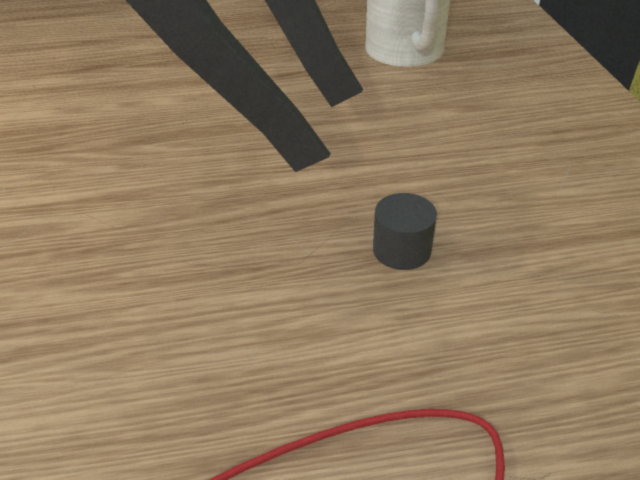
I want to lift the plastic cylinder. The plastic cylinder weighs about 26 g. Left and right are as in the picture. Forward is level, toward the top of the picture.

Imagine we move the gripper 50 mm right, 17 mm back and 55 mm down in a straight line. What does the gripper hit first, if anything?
Nothing
